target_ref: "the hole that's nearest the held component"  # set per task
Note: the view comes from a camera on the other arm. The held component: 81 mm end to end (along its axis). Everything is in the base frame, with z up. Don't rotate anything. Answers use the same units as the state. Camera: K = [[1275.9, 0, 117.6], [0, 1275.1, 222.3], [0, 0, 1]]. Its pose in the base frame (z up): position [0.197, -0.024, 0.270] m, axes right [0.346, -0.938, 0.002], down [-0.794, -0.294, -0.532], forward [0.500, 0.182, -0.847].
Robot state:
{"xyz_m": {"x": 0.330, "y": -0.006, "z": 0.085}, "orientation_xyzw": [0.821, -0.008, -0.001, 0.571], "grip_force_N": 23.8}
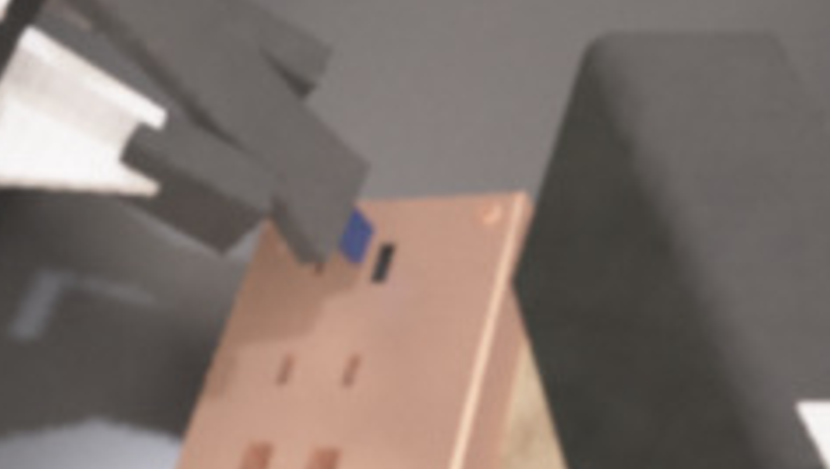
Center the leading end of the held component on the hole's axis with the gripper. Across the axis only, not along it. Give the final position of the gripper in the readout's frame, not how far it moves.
{"x": 0.330, "y": -0.007, "z": 0.086}

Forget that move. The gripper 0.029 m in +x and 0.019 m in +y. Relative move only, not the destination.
{"x": 0.029, "y": 0.019, "z": 0.000}
